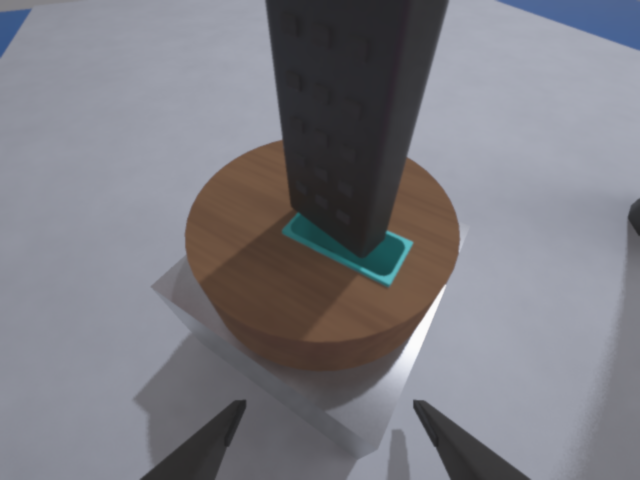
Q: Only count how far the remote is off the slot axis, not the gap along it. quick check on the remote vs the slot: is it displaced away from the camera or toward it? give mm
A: away from the camera, 6 mm
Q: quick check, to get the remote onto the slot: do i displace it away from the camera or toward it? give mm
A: toward the camera, 6 mm
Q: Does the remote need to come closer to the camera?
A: Yes.
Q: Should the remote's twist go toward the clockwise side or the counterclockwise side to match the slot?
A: counterclockwise
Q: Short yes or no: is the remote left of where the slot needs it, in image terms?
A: Yes
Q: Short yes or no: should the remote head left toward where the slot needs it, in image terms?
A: No
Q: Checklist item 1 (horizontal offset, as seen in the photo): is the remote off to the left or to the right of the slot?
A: Left
